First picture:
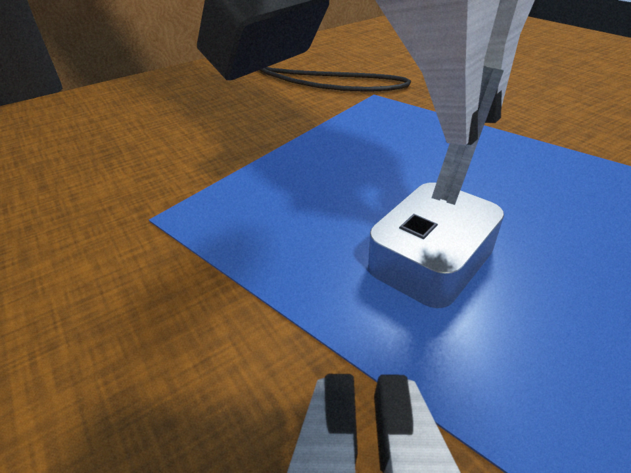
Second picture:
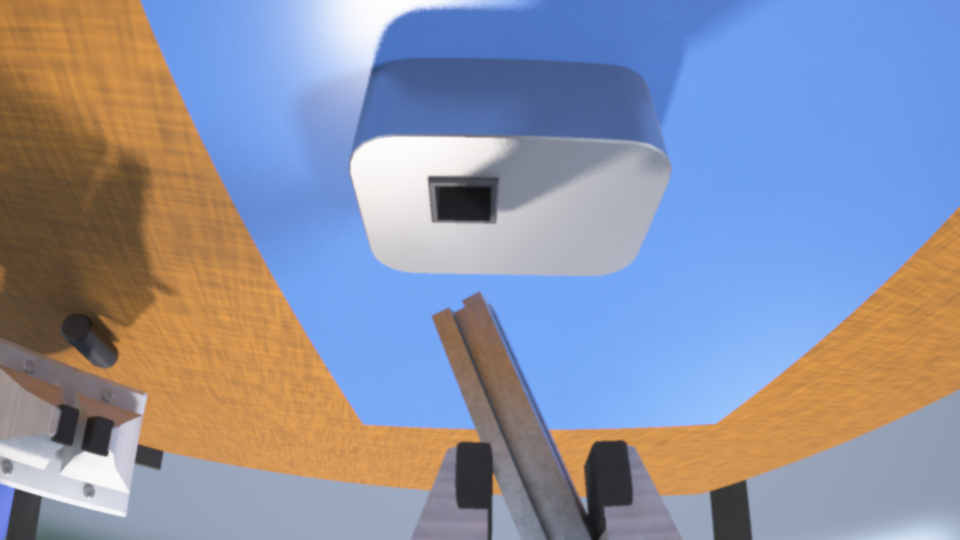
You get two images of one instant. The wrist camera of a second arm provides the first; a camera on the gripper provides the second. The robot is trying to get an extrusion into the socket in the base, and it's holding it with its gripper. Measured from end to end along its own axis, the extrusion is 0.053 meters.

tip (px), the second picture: [464, 312]
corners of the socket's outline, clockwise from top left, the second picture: [434, 185], [492, 186], [490, 221], [437, 220]
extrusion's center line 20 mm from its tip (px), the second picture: [504, 408]
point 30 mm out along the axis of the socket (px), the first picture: [427, 169]
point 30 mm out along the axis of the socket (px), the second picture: [457, 348]

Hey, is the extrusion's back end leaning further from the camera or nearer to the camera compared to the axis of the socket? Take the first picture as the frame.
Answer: further

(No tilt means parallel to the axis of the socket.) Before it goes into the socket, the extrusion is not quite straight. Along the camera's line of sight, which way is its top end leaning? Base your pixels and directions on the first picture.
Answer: Away from the camera
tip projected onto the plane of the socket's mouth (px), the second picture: [467, 232]
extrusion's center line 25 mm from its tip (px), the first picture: [463, 141]

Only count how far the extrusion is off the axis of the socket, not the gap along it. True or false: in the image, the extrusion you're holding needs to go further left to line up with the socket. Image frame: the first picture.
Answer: True

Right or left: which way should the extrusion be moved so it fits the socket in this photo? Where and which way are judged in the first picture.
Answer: left
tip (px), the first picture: [443, 198]

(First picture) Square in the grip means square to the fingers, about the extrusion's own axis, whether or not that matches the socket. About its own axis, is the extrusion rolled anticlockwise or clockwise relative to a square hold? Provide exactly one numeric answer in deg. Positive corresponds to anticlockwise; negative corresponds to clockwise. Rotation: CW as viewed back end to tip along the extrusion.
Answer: 18
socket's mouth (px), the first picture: [418, 224]

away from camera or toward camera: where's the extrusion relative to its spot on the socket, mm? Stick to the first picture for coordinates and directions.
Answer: toward camera, 3.2 mm

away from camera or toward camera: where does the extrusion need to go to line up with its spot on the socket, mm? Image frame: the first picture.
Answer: away from camera, 3.2 mm
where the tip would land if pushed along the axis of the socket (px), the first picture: [437, 232]

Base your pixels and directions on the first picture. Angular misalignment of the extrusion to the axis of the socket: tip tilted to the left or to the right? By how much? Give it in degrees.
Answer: 9 degrees left
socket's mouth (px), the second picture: [463, 204]

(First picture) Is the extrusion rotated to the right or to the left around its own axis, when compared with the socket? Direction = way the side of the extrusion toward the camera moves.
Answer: right

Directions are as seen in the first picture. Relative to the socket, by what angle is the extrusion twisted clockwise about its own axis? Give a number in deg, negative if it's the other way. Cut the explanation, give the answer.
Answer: -19

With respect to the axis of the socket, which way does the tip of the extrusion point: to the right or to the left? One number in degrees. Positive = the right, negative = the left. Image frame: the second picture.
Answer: -22

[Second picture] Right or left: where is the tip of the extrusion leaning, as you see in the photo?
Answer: left
